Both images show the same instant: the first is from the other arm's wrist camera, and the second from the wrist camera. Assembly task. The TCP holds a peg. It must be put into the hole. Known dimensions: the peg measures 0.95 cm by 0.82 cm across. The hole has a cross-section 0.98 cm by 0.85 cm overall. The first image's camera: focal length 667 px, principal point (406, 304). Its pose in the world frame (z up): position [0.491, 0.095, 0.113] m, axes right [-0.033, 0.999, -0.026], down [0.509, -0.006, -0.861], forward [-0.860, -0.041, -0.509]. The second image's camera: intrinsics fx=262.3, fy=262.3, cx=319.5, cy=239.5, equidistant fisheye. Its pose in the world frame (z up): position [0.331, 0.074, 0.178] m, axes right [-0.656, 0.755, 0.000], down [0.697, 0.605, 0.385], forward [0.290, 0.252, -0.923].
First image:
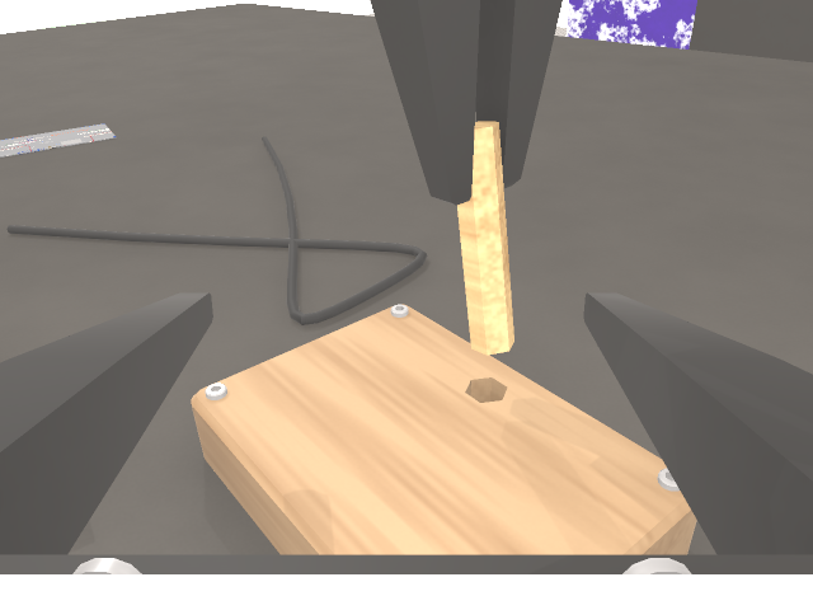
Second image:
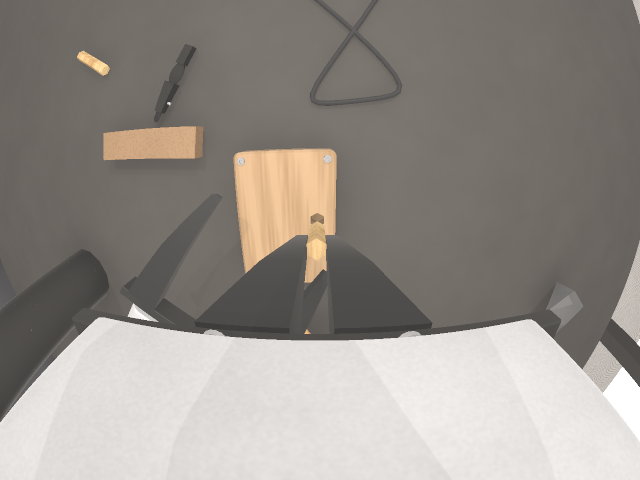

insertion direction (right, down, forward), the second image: [0.00, -0.38, 0.92]

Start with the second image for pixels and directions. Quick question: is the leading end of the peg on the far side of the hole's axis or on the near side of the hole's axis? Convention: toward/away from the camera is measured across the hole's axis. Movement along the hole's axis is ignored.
far side

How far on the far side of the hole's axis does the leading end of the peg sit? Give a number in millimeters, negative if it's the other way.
1.4
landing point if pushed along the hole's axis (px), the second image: (317, 222)

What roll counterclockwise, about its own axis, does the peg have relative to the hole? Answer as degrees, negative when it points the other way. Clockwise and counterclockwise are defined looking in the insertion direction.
0.0
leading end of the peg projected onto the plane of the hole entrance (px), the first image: (490, 392)
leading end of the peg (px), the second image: (317, 229)
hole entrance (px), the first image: (486, 389)
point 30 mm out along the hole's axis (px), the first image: (491, 271)
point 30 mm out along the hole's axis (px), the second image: (316, 237)

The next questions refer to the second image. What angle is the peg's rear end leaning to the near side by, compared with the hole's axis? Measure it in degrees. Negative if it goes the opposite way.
9.5
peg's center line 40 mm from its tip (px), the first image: (477, 157)
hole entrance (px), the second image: (317, 220)
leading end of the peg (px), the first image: (493, 344)
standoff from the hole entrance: 12.8 mm

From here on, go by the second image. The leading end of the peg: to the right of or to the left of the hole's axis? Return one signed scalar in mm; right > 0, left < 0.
0.1

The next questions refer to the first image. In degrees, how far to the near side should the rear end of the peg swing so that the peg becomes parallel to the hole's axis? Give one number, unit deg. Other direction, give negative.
6.7
